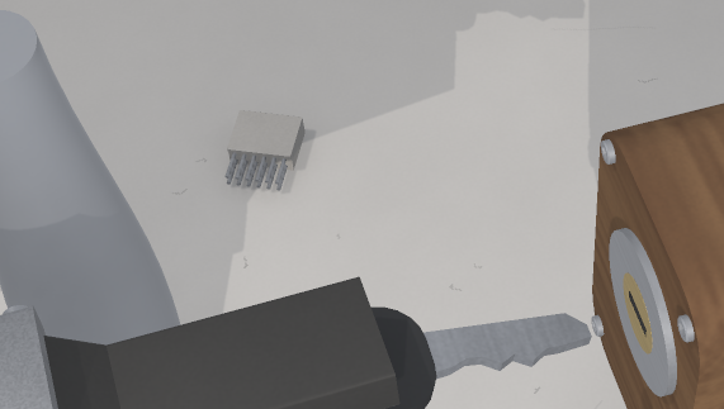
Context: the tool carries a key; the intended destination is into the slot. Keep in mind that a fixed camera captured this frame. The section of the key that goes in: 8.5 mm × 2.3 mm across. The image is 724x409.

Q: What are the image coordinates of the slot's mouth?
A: (637, 313)
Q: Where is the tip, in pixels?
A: (587, 334)
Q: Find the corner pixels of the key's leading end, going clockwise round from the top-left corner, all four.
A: (586, 324), (591, 336), (588, 344), (583, 332)
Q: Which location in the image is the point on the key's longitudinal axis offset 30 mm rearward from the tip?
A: (421, 358)
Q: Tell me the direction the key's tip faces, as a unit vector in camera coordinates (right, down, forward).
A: [0.95, -0.10, 0.31]
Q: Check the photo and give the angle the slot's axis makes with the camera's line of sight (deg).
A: 77 degrees
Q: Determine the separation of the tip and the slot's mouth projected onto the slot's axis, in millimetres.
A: 9.6 mm
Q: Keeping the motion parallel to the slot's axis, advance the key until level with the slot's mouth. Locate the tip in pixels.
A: (640, 320)
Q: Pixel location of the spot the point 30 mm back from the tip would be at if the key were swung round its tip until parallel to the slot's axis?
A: (419, 379)
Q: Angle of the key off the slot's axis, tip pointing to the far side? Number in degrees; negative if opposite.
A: 11
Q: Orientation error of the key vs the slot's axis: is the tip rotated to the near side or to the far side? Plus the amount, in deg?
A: Far side, 11 degrees
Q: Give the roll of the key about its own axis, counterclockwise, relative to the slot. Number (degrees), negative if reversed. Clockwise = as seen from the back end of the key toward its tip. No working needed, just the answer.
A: 2
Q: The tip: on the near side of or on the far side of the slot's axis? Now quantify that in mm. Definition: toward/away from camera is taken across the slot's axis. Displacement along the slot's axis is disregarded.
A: Near side, 0.7 mm
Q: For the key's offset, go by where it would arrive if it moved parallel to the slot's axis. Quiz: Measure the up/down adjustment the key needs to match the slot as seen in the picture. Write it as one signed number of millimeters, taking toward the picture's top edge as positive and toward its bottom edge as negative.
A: +1.3 mm
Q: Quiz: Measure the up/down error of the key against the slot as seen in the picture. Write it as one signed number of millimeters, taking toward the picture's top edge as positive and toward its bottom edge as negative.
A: -1.3 mm
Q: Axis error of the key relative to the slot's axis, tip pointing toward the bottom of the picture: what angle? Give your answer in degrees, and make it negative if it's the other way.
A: 6
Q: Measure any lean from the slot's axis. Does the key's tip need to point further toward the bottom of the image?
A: No
